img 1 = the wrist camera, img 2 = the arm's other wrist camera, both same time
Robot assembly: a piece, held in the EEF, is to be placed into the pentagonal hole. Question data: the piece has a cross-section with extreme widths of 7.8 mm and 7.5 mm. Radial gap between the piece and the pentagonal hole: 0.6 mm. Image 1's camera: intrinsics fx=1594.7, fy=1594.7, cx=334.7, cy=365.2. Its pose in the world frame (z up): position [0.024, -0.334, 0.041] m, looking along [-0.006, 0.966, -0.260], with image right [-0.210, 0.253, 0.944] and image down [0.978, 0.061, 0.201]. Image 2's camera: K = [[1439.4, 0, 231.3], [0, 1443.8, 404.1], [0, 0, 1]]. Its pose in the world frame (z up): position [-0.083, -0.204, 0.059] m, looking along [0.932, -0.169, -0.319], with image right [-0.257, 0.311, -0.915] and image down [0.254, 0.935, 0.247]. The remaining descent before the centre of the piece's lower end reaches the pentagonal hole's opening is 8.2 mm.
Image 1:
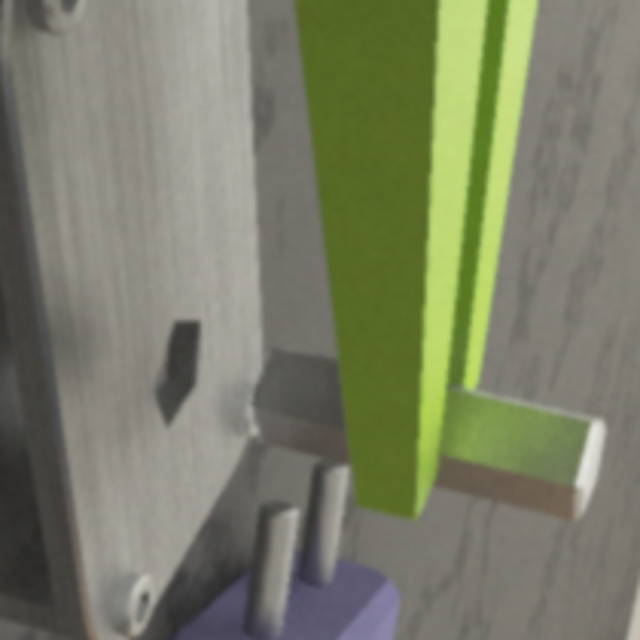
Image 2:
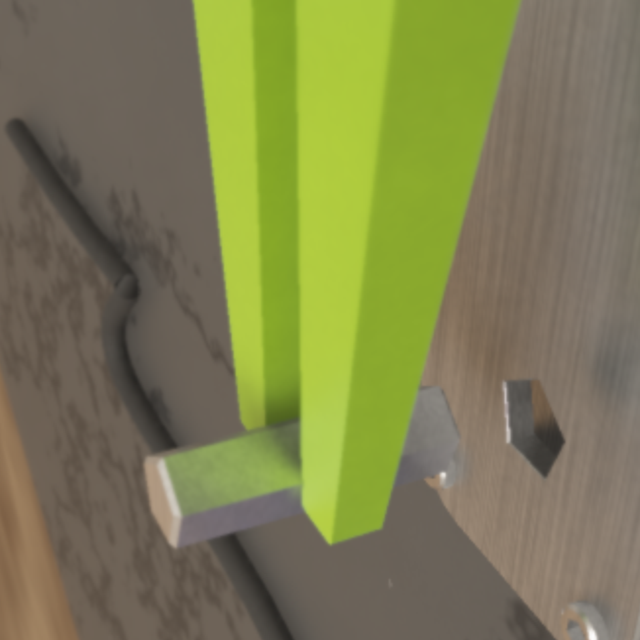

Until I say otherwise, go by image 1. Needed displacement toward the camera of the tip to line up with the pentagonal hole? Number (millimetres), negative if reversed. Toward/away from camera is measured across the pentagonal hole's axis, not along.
-2.3

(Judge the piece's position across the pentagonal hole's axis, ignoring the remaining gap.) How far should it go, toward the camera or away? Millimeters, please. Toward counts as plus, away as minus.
-2.3 mm

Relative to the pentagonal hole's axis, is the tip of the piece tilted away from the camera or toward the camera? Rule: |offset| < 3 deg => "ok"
ok
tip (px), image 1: (268,389)
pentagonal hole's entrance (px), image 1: (179,370)
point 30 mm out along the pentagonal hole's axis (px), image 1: (552,452)
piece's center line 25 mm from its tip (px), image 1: (590,466)
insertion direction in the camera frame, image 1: [-0.94, -0.20, 0.26]
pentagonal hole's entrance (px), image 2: (531,425)
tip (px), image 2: (439,423)
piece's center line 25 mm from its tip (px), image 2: (161,498)
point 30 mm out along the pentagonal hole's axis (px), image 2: (210,520)
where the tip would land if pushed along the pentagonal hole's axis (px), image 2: (522,399)
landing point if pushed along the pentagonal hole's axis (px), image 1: (169,367)

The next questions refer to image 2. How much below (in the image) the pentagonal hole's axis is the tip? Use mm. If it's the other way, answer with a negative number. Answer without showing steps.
-2.3

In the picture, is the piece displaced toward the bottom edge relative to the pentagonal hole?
No
